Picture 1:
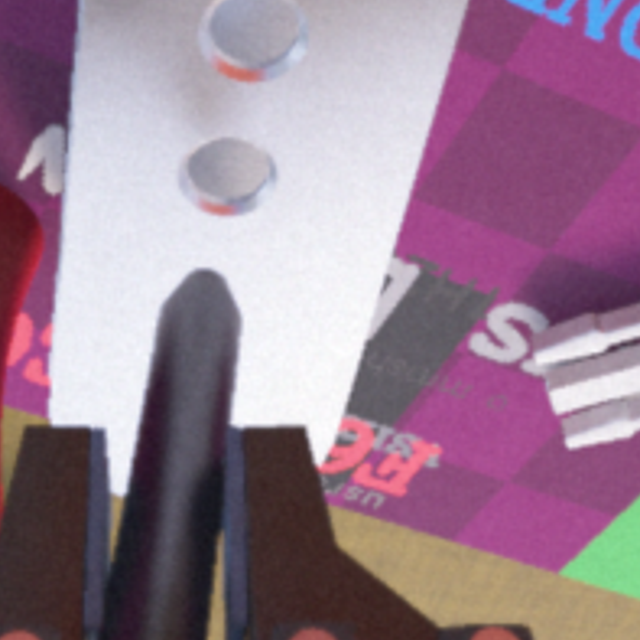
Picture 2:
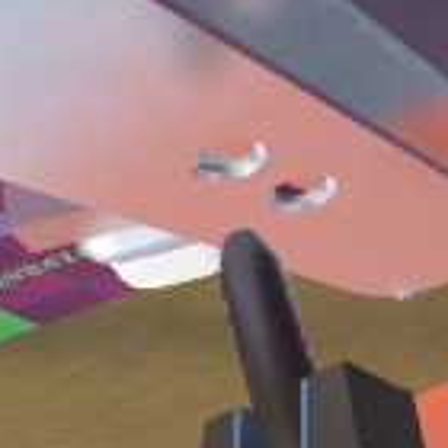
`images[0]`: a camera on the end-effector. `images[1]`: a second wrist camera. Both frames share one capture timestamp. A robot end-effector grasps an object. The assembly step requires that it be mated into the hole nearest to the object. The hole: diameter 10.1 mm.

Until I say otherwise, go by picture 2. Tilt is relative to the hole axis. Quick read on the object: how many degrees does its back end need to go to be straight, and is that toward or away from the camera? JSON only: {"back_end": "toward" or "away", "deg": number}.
{"back_end": "away", "deg": 4}
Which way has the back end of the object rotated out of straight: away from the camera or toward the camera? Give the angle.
Toward the camera, 4°
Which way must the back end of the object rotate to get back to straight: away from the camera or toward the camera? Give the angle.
Away from the camera, 4°
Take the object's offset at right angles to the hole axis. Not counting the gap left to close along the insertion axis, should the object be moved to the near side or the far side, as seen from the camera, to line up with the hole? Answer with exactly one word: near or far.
far
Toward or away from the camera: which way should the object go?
Away from the camera
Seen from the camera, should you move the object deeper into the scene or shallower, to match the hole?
Deeper
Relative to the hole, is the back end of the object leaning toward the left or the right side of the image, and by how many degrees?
Toward the right side, 3 degrees
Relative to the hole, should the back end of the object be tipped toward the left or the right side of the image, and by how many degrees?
Toward the left side, 3 degrees
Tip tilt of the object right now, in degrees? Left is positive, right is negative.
+3°
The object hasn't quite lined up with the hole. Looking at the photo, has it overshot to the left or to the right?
It has overshot to the left.
